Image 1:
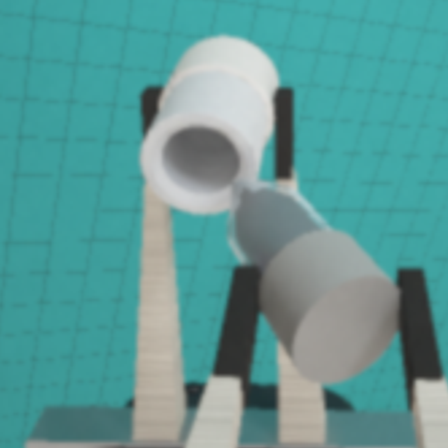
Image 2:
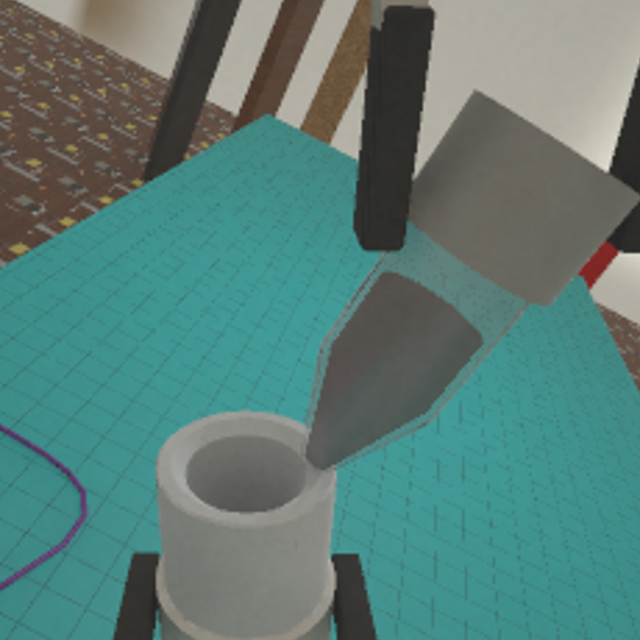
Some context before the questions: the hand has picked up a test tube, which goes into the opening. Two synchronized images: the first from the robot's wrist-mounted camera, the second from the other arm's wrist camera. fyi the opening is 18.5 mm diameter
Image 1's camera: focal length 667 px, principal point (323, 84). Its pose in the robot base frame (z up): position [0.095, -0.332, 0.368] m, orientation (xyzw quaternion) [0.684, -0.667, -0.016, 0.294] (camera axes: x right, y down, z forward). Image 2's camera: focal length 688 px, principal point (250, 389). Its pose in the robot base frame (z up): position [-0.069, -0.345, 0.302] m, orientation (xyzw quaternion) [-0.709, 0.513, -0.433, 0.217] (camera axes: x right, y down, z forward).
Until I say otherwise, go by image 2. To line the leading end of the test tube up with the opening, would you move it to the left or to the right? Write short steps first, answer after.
Tip at (313, 464), opening at (246, 461)
Gap along the axis ≈ 2.5 mm
Pushed straight in, it lands at (312, 477)
Its miss has a component of 66.5 px to the right
Scale that way ≈ 6.79 px/mm
Offset = 66.5 / 6.79 = 9.8 mm
Answer: Left

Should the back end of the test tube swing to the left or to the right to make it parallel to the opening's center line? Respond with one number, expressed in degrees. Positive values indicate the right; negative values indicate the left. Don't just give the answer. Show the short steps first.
Tip at (313, 464)
50 mm back along its center line: (552, 147)
If it were straight, that would be at (341, 87)
The difference has a component of 225.2 px to the right
At about 9.47 px/mm, that's 225.2 / 9.47 = 23.8 mm
Its back end leans asin(23.8 / 50) = 28° that way, so its tip points to the left
Answer: -28

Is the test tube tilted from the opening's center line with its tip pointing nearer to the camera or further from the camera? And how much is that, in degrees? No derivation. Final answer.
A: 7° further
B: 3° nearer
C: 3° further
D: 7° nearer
B

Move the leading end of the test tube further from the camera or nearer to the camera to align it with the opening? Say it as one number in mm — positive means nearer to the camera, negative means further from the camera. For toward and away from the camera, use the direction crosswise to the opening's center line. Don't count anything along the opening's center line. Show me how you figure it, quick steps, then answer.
Image 2: tip at (313, 464), opening at (246, 461)
Image 1: tip at (240, 186), opening at (199, 165)
Let g be the gap along the axis, d the offset away from image 2's camera, and s the offset to the right in image 2
s ≈ 9.8 mm
In image 2 it looks -0.4 mm out along the axis: 0.78 g + 0.63 d - 0.04 s = -0.4
In image 1 it looks 1.6 mm out along the axis: 0.55 g - 0.8 d - 0.24 s = 1.6
Solving: g = 2.6 mm, d = -3.2 mm
Answer: -3.2

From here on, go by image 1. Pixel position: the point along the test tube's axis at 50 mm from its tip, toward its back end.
(348, 328)

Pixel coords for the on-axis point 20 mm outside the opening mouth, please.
(181, 217)

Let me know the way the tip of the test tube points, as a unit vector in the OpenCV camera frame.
[-0.47, -0.35, 0.81]

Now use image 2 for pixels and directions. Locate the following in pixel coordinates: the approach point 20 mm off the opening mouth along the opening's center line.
(247, 344)

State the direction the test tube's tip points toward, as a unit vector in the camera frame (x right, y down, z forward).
[-0.48, 0.75, 0.46]

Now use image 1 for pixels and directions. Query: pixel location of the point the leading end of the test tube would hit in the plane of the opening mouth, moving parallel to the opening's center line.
(241, 180)

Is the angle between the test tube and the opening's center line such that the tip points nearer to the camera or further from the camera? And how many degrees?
Further, 10°

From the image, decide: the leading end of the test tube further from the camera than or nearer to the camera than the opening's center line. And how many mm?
Further, 0.9 mm

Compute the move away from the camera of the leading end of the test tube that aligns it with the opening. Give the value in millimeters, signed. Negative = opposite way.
-0.9
